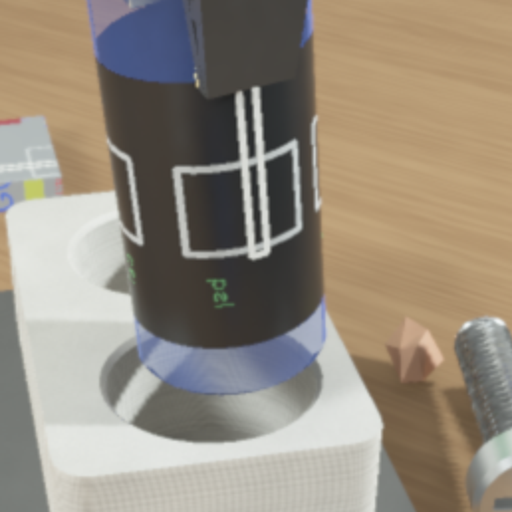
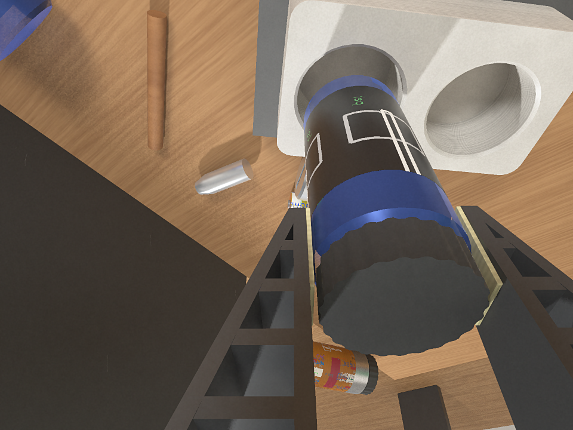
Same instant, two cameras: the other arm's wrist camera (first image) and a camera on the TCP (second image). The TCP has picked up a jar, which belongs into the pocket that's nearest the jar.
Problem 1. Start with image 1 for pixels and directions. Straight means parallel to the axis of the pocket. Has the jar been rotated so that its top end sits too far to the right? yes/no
no

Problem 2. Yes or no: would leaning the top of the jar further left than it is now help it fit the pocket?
no

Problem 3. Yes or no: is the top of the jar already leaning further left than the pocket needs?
yes

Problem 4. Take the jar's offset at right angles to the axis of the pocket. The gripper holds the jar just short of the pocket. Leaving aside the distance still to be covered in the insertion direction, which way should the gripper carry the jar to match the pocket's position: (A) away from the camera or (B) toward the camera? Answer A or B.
B

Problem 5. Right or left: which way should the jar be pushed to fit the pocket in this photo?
It should be pushed to the left.

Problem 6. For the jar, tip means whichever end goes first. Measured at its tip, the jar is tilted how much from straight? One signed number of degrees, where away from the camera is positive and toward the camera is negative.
+2°
